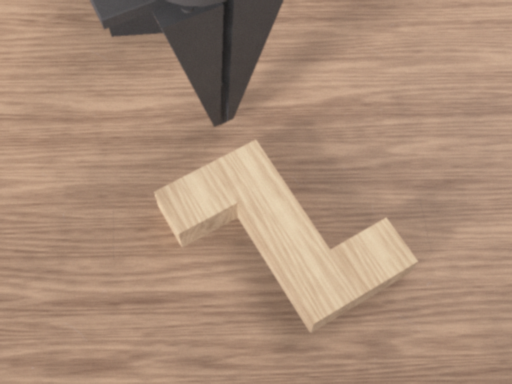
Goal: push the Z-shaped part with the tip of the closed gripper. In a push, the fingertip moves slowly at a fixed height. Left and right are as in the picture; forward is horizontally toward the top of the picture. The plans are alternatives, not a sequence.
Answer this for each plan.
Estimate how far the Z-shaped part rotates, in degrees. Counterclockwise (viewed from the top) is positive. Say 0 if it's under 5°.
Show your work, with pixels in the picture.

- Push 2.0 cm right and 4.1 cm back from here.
Center of mass: [282, 232]
Path: [220, 117] to [255, 181]
Looking along the push, its line passes 0.1 cm left of the center of mass.
That leaves almost no lever to turn it.
Answer: 0

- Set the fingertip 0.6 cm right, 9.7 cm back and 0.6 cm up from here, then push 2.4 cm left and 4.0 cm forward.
Center of mass: [282, 232]
Path: [227, 278] to [183, 204]
Looking along the push, its line passes 3.8 cm left of the center of mass.
Pushing on the left turns it clockwise.
Answer: -12

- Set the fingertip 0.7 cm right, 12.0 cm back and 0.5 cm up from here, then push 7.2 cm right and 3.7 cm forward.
Center of mass: [282, 232]
Path: [228, 323] to [371, 252]
Looking along the push, its line passes 3.1 cm right of the center of mass.
Pushing on the right turns it counterclockwise.
Answer: 41

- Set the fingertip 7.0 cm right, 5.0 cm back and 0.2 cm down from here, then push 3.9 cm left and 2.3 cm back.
Center of mass: [282, 232]
Path: [347, 198] to [276, 238]
The line of the push goes through the center of mass.
That leaves almost no lever to turn it.
Answer: 0

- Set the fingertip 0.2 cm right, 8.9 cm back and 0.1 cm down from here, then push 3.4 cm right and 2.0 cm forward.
Center of mass: [282, 232]
Path: [220, 265] to [285, 229]
Looking along the push, its line passes 0.1 cm left of the center of mass.
That leaves almost no lever to turn it.
Answer: 0

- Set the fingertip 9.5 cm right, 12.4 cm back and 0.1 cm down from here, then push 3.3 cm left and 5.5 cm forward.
Center of mass: [282, 232]
Path: [406, 334] to [334, 229]
Looking along the push, its line passes 2.5 cm right of the center of mass.
Pushing on the right turns it counterclockwise.
Answer: 14
